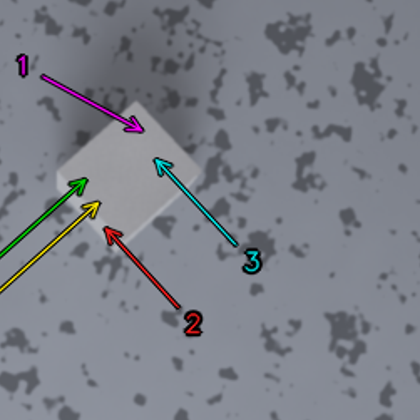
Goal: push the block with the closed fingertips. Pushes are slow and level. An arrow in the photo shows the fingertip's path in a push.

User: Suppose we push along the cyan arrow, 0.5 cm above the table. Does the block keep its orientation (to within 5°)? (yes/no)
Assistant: no
